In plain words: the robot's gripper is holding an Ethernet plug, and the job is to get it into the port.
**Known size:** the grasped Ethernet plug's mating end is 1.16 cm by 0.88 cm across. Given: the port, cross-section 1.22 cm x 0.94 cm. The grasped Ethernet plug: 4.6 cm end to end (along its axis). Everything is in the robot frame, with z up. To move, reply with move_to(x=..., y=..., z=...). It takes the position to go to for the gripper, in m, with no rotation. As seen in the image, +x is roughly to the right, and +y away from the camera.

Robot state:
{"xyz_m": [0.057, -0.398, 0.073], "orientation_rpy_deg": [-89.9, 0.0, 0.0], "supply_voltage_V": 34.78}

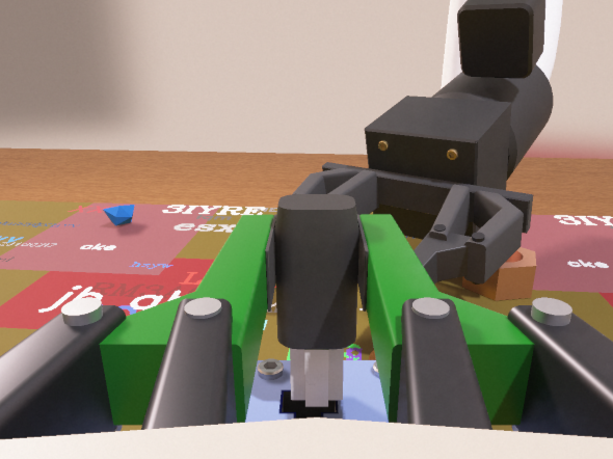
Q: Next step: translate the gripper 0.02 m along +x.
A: move_to(x=0.077, y=-0.398, z=0.073)

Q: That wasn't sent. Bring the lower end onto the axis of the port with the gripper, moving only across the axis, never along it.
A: move_to(x=0.055, y=-0.399, z=0.073)
